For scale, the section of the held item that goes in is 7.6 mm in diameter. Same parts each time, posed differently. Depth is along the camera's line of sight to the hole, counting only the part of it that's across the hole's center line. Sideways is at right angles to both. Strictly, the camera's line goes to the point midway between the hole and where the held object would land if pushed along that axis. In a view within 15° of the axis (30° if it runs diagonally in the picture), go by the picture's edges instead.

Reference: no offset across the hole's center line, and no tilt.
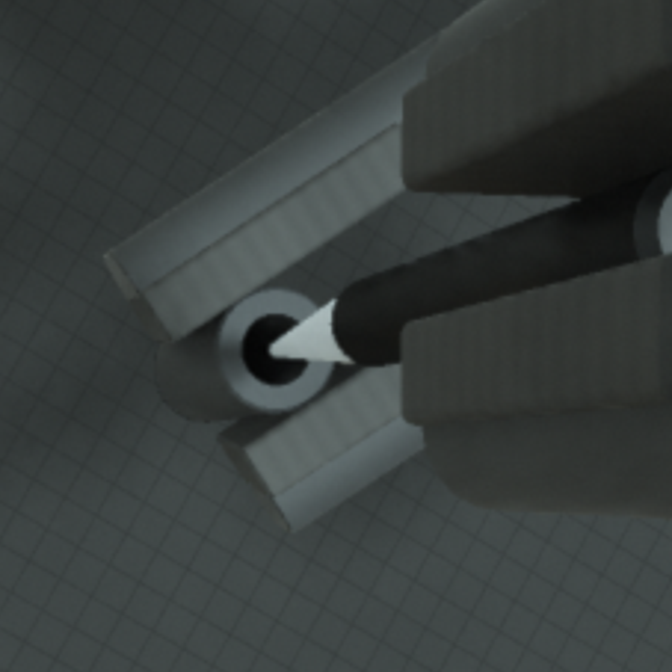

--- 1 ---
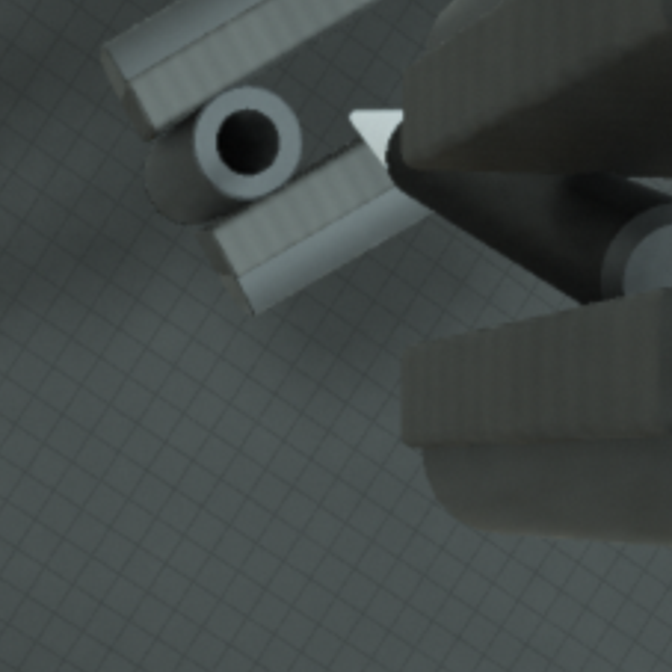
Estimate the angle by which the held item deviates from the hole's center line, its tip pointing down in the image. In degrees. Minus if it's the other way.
-10

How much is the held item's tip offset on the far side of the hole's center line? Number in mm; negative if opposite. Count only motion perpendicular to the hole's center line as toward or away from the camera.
5.3

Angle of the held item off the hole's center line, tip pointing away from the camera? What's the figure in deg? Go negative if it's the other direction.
12

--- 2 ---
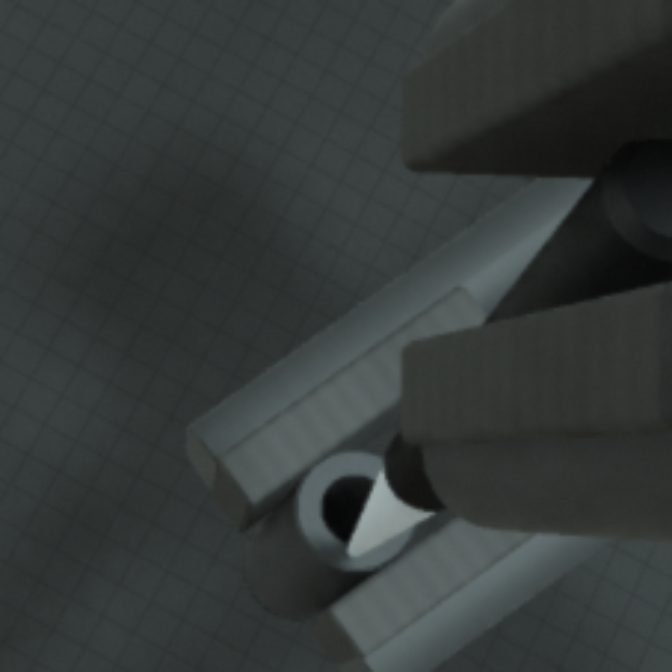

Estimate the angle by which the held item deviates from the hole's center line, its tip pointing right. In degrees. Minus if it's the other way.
2

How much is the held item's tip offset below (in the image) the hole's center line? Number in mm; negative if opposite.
4.7

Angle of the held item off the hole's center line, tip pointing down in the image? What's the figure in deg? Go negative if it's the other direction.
2
